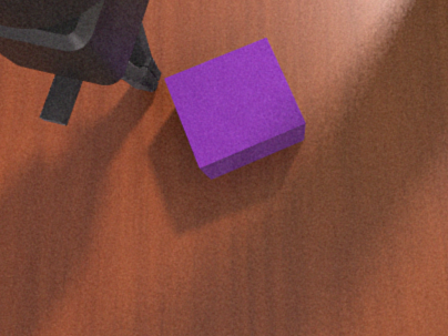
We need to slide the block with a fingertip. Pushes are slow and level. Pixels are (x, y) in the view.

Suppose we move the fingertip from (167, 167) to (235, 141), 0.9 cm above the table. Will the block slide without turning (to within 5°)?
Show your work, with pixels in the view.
In the view, it goes mostly right.
The center of mass is at (237, 111). Projected to the push's height, it's at (239, 116).
The push's line passes below the center of mass.
Pushing right, below the center of mass, turns it counterclockwise.
Answer: No.
